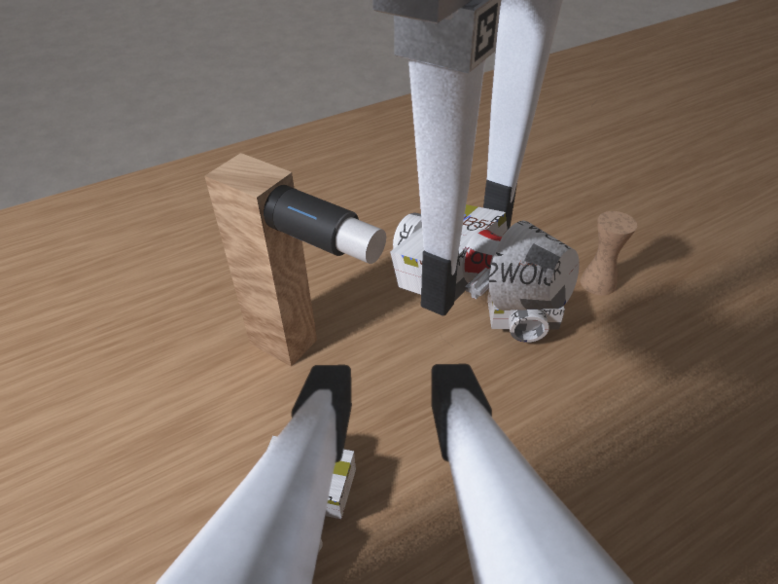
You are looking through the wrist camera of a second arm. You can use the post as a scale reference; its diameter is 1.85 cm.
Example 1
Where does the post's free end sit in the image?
(376, 246)

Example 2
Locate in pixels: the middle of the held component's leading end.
(410, 239)

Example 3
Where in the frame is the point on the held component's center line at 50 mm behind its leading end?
(500, 262)

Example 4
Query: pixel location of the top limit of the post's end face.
(383, 229)

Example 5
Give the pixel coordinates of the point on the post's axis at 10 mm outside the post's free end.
(392, 253)

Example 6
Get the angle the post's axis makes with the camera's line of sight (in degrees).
63.1 deg

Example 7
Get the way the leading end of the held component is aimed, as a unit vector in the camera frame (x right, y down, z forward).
[-0.74, -0.25, 0.62]

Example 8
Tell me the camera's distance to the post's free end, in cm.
29.7 cm

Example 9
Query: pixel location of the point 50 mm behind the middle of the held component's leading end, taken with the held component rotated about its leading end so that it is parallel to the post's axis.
(506, 277)

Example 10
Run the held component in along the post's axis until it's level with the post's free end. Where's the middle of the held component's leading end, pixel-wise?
(377, 226)

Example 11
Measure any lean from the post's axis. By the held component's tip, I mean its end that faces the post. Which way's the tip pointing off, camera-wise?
Away from the camera.

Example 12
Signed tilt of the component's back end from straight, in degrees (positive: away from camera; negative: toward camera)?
-13.9°

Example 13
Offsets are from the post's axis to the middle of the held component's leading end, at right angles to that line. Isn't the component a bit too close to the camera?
Yes

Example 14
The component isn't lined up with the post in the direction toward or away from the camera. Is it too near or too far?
Too near

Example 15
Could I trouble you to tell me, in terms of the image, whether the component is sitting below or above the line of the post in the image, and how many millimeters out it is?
Above, 10 mm

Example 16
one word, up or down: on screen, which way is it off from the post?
up
